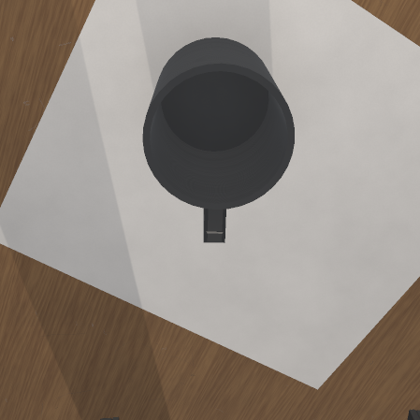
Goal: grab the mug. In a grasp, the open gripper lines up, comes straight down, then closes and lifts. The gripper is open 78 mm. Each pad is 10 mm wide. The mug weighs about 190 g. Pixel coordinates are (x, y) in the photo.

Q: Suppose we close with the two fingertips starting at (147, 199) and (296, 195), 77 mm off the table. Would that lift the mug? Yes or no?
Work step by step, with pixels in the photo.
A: Way in: clear.
The fingers overlap it by 6 mm from their tips.
They only catch its edge, so the first finger pushes it aside.
Answer: No
